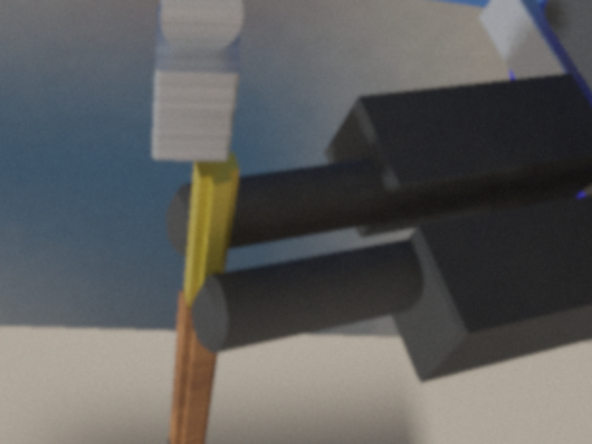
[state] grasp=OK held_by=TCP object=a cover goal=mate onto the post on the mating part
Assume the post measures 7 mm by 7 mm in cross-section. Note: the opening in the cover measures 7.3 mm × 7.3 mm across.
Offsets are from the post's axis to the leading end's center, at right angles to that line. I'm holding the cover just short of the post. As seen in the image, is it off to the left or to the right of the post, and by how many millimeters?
To the left, 4.9 mm
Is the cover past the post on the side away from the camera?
Yes
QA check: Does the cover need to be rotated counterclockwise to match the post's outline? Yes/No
Yes
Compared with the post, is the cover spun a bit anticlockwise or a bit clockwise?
clockwise
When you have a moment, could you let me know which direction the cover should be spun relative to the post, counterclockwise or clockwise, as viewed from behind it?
Counterclockwise
